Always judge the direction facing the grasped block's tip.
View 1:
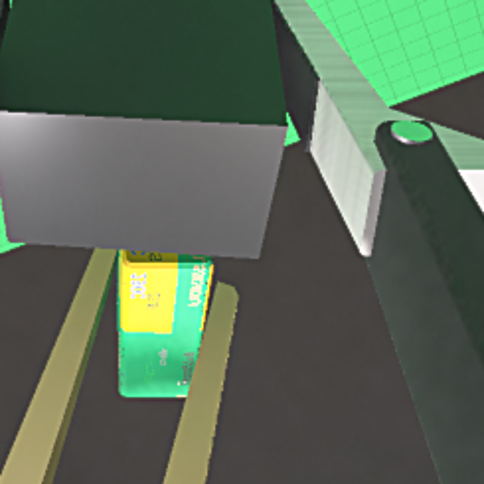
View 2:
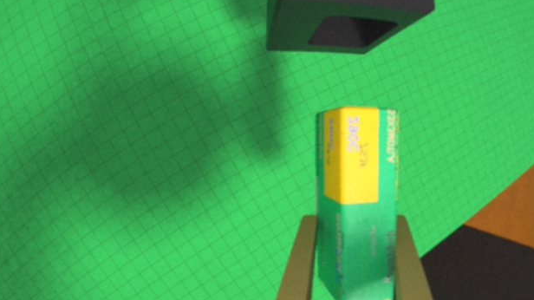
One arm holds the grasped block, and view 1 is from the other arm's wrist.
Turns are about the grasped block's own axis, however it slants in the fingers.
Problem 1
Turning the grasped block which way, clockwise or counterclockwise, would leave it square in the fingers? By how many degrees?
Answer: clockwise, 21.0 degrees
